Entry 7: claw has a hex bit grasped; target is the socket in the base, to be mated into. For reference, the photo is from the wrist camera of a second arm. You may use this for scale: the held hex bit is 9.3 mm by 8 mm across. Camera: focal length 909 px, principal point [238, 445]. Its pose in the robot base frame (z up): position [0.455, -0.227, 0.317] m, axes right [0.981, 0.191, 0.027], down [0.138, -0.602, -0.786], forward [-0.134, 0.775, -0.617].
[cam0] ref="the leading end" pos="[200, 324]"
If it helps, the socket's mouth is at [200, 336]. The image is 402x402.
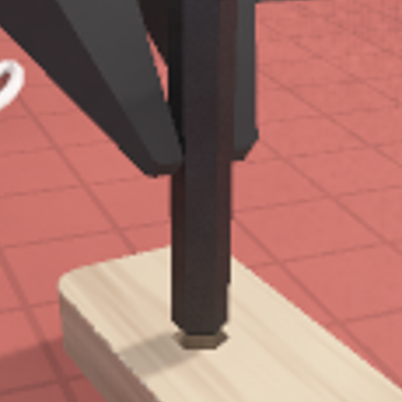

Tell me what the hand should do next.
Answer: It's lined up and straight, so slide it straight in.
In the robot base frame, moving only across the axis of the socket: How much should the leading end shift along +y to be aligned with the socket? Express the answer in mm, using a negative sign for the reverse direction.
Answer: 0
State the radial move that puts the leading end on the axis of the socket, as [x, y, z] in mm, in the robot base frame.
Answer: [0.1, 0.0, 0.0]
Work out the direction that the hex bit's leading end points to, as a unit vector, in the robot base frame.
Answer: [0.00, 0.00, -1.00]
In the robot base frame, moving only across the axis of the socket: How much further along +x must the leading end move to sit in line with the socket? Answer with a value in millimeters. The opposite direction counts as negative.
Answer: 0
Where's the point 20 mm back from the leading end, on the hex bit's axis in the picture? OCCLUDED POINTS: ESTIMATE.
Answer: [201, 209]
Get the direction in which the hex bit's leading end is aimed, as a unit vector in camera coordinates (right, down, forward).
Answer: [-0.03, 0.79, 0.62]
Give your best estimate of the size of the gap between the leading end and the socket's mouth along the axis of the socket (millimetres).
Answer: 2
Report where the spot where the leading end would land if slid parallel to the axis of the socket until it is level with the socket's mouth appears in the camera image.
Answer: [200, 336]
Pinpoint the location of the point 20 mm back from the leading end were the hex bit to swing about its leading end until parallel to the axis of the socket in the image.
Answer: [200, 209]
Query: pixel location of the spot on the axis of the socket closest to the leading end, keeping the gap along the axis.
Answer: [200, 324]
